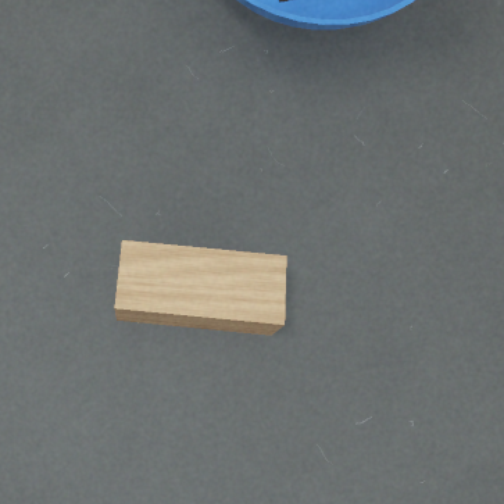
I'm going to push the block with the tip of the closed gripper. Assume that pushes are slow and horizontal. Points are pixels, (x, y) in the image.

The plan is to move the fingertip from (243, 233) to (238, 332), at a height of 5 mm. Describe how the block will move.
It slides, and turns clockwise by about 55° (seen from above).
